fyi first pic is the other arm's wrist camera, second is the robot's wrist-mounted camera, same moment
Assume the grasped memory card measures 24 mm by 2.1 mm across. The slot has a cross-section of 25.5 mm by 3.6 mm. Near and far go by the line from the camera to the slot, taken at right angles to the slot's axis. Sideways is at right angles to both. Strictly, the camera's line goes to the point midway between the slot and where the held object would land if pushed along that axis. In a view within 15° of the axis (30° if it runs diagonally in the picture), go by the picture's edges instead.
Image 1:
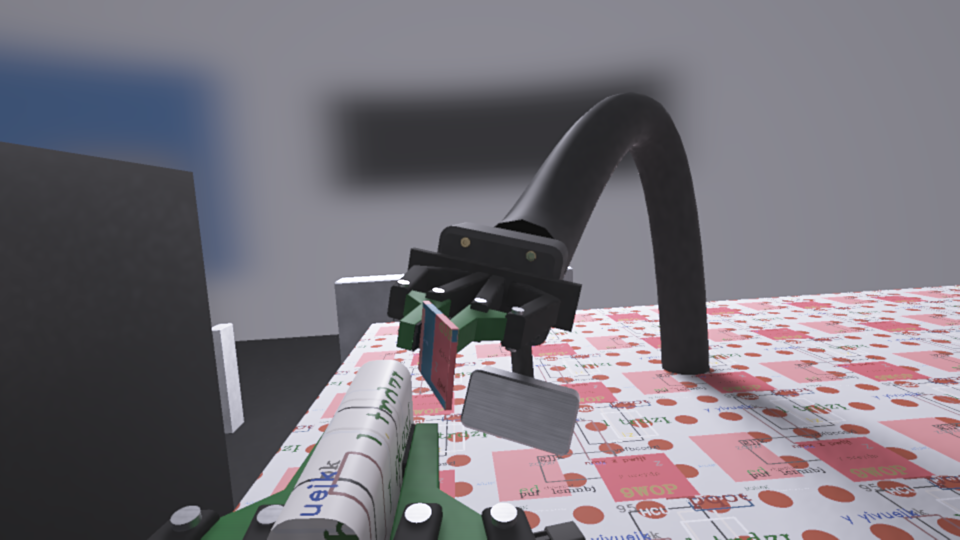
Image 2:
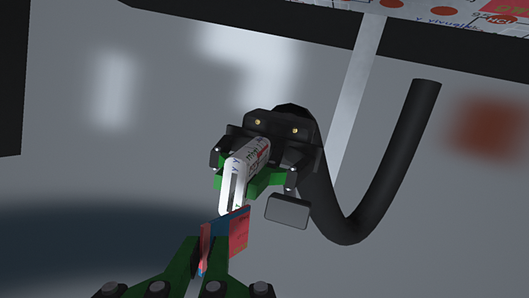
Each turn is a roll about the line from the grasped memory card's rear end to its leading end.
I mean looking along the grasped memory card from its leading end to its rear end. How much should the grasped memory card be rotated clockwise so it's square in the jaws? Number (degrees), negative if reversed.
6
